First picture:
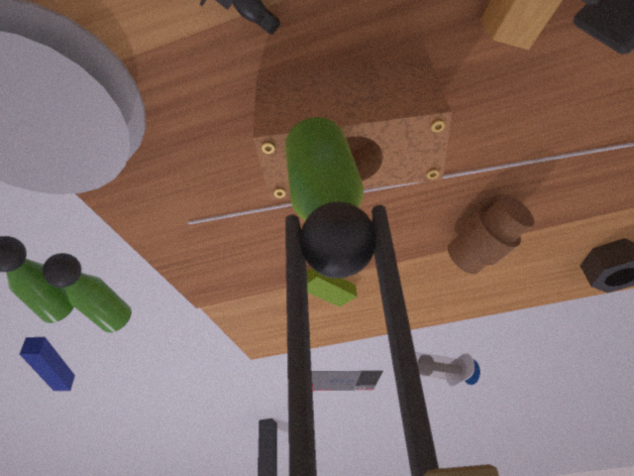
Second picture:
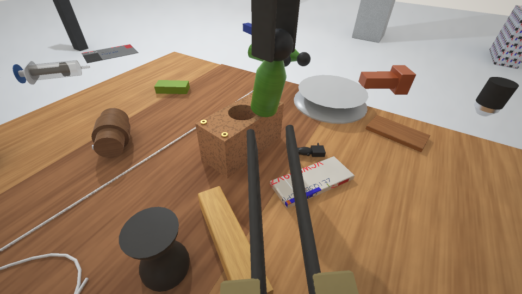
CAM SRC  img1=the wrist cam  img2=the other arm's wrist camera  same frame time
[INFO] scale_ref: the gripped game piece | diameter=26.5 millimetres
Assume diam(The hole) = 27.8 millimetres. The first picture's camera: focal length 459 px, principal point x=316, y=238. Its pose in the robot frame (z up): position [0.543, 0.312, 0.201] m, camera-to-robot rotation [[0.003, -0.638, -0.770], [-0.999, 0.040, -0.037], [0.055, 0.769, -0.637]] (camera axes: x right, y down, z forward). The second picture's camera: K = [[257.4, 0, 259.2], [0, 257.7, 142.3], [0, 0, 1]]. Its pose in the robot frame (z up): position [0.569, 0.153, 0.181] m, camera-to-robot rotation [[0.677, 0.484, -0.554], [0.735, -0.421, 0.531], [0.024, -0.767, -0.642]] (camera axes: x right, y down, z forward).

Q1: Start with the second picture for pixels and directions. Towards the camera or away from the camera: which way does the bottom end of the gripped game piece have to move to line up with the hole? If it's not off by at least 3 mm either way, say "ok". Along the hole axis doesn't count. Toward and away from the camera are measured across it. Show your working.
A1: The second picture: leading end at x=263, y=107, hole at x=242, y=112
The first picture: leading end at x=315, y=146, hole at x=352, y=160
Let g be the gap along the axis, d the offset away from the second picture's camera, and s the offset to the right in the second picture
s ≈ 21.1 mm
In the second picture it looks 4.2 mm out along the axis: 0.84 g + 0.55 d - 0.03 s = 4.2
In the first picture it looks -14.7 mm across the axis (right is positive): -0.79 d - 0.61 s = -14.7
Solving: g = 4.2 mm, d = 2.3 mm
=> ok
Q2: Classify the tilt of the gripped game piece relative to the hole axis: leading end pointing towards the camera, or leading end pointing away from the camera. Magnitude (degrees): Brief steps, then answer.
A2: If it were straight, the gripped game piece would be seen about 58° from end-on
It's seen about 46° from end-on
Its back end leans 58 - 46 = 12° towards the camera, so its leading end points away from the camera
=> 12° away
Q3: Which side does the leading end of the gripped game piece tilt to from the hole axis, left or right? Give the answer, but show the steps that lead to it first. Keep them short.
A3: Leading end at x=263, y=107
50 mm back along its center line: x=273, y=64
If it were straight, that would be at x=265, y=57
The difference has a component of 7.3 px right
At about 1.19 px/mm, that's 7.3 / 1.19 = 6.1 mm
Its back end leans asin(6.1 / 50) = 7° that way, so its leading end points left
=> Left
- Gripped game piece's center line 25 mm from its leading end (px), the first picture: x=322, y=174
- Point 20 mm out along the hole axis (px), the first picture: x=357, y=191
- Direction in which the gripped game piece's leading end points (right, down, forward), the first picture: [-0.11, -0.59, 0.80]
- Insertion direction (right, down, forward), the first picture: [-0.05, -0.77, 0.64]
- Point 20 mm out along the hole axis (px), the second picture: x=241, y=94
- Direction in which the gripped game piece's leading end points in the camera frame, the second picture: [-0.15, 0.60, 0.78]
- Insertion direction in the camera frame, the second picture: [-0.02, 0.77, 0.64]
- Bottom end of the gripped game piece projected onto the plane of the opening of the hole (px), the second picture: x=263, y=111
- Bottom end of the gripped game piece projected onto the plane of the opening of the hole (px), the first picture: x=315, y=140
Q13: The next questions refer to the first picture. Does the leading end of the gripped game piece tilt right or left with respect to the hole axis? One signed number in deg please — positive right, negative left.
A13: -5
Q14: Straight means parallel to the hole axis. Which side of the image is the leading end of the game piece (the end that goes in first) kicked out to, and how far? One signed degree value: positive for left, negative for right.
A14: 5°
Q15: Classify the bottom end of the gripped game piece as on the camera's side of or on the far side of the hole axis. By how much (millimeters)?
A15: 14.5 mm to the camera's side
